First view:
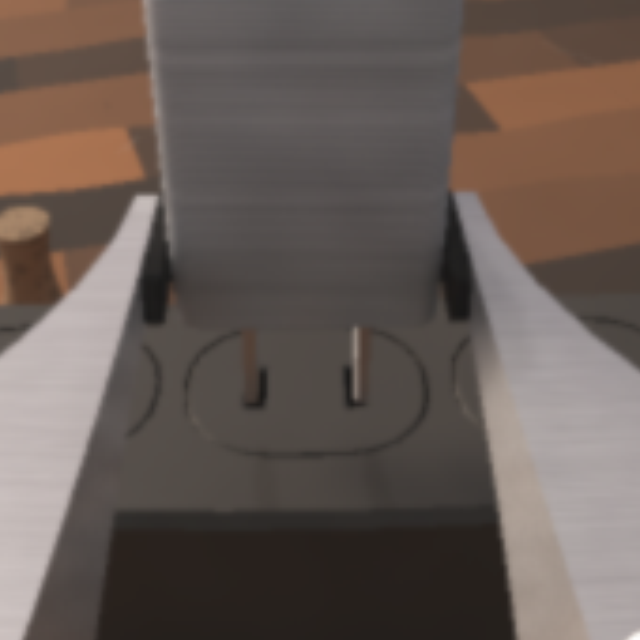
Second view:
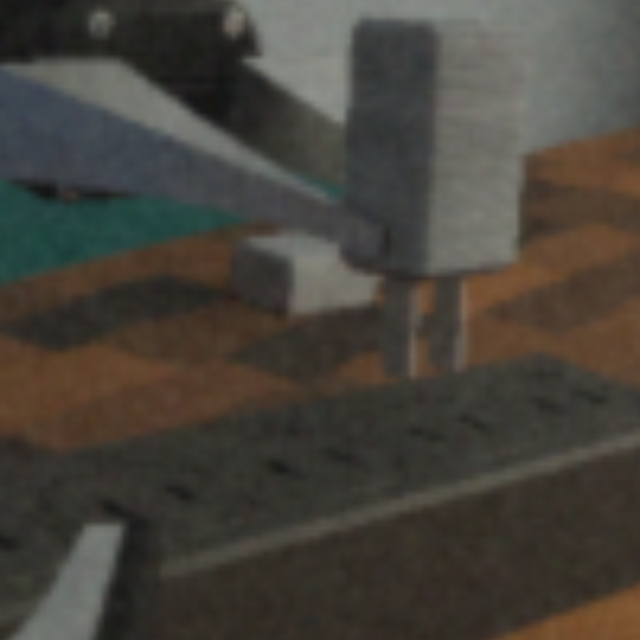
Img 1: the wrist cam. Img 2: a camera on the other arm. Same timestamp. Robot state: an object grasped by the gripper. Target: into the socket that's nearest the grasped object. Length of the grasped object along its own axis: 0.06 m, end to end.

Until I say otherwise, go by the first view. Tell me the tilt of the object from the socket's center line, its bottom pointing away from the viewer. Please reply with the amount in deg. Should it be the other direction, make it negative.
7
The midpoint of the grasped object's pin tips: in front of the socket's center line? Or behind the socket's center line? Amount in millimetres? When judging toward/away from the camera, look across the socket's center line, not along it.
in front, 7.8 mm
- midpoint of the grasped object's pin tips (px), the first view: [306, 385]
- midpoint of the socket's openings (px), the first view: [306, 386]
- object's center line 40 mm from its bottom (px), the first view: [305, 108]
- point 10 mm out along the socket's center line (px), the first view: [306, 326]
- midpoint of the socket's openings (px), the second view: [449, 428]
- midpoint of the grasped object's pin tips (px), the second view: [421, 373]
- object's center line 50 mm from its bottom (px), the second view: [438, 78]
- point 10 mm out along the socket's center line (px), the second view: [458, 372]
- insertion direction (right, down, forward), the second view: [-0.13, 0.93, 0.33]
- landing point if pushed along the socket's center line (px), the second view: [415, 414]
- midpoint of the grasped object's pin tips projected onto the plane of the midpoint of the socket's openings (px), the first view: [306, 429]
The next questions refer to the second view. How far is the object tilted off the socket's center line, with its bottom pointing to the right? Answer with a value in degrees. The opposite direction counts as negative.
5
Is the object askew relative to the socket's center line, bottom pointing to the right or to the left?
right
